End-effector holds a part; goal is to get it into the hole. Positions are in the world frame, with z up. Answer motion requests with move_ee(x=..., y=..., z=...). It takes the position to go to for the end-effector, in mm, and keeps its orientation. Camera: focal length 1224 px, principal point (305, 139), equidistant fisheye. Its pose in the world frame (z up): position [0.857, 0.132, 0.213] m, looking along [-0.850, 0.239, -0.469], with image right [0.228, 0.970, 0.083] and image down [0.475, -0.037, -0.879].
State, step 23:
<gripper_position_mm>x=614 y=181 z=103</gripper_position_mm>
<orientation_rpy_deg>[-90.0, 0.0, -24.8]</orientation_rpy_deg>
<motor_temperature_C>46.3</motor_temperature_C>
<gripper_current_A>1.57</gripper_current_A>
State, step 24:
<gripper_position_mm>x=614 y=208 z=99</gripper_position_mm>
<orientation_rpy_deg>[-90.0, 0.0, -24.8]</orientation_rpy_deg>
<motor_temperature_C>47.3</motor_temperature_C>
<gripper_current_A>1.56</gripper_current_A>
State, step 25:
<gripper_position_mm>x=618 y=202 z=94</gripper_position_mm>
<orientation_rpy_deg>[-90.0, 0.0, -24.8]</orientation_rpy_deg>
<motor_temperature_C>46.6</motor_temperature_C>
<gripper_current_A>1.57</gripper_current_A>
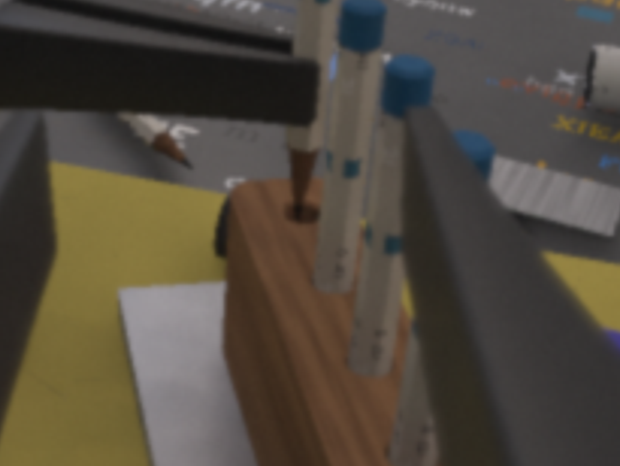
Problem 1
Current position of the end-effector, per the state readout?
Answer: x=618 y=202 z=94

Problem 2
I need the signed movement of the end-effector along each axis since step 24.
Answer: x=4 y=-6 z=-5

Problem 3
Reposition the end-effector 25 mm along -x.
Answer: move_ee(x=593, y=202, z=94)
